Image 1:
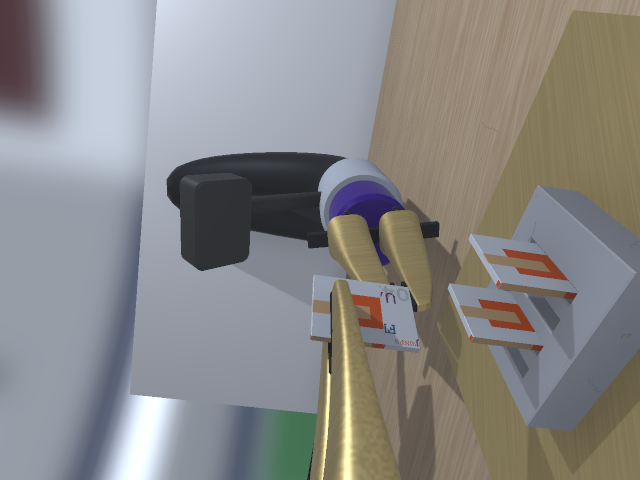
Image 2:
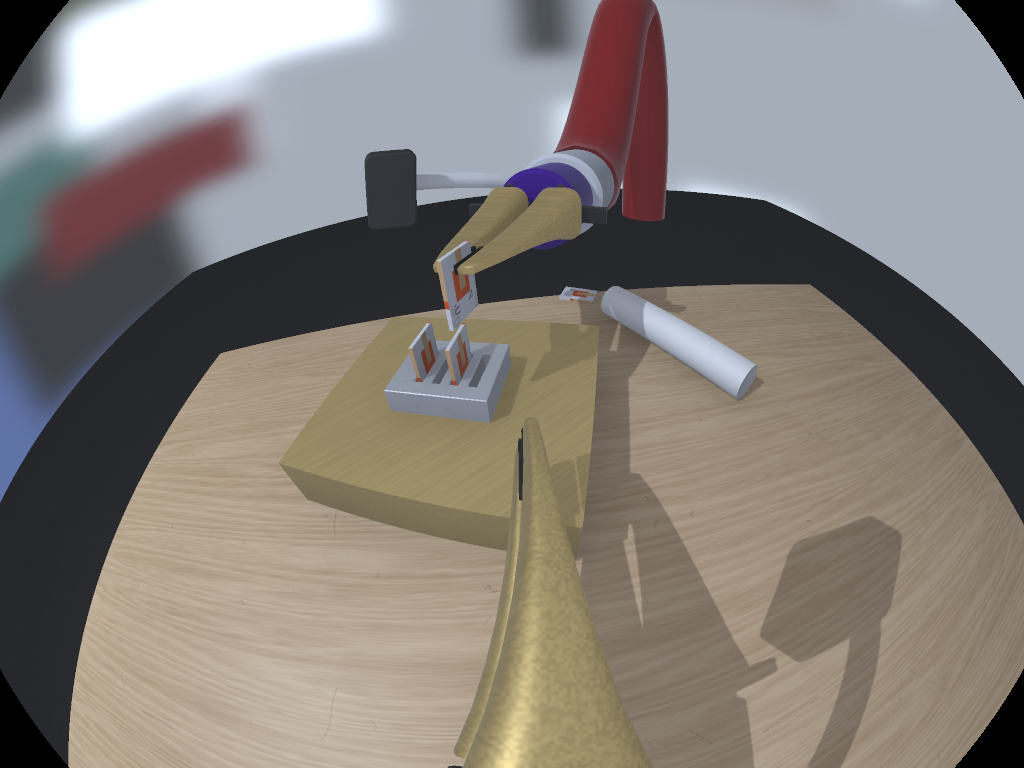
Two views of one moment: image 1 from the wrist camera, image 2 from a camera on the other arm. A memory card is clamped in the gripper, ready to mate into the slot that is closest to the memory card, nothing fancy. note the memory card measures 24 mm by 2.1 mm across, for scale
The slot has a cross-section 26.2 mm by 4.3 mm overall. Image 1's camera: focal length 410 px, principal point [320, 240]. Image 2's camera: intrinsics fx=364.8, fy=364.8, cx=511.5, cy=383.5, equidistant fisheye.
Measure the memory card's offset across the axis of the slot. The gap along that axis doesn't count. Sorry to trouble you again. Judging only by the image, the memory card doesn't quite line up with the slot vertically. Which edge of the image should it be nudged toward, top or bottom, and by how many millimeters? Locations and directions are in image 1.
Bottom, 3 mm

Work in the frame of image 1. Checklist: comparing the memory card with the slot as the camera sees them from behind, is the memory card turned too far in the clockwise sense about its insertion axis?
Yes

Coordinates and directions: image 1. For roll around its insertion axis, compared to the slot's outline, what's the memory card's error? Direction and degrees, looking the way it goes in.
Clockwise 9°

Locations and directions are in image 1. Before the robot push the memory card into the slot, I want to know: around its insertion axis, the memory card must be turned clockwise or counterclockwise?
Counterclockwise
